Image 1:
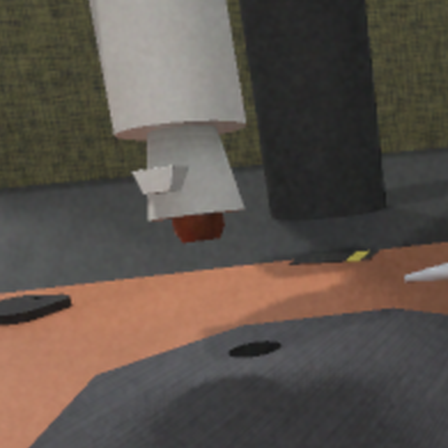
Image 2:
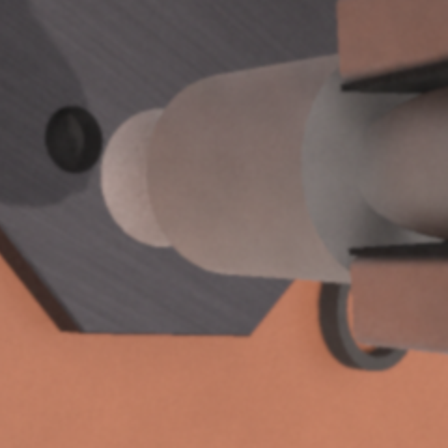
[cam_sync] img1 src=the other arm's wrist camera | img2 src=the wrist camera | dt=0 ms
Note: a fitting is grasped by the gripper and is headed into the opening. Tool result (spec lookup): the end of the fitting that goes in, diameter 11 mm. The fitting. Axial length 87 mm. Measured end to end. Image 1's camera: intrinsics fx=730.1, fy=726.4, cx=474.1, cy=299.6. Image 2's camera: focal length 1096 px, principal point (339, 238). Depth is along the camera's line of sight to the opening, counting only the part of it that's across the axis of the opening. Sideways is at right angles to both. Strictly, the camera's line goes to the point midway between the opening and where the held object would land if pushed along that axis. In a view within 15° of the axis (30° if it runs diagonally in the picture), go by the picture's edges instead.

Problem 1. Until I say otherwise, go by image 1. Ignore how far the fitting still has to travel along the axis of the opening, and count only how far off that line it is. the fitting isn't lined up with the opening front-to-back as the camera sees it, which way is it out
back, away from the camera

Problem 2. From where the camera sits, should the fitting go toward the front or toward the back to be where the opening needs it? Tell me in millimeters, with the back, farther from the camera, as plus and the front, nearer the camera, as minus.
-5.3 mm

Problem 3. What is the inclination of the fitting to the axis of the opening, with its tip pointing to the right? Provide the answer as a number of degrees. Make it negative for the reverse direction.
1

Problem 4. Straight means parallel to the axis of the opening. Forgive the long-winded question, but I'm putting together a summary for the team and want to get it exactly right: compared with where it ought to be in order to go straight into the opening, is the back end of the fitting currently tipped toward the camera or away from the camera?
Away

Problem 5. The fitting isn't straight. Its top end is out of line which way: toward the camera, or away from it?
away
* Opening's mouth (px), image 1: (255, 349)
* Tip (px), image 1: (201, 240)
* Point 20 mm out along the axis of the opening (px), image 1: (242, 265)
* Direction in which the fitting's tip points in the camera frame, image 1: [0.12, 0.98, 0.13]
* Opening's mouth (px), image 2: (74, 139)
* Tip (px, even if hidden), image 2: (144, 178)
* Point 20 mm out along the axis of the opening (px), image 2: (144, 131)
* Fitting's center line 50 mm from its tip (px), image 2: (351, 169)
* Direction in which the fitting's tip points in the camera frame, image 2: [-0.64, -0.02, 0.77]
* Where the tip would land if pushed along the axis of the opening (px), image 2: (51, 184)
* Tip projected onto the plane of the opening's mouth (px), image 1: (220, 348)

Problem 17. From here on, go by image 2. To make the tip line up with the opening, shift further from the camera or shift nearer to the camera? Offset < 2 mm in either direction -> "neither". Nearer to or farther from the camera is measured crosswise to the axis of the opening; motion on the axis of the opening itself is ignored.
Further

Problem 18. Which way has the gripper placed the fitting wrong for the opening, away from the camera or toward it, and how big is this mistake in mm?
Toward the camera, 5.6 mm.
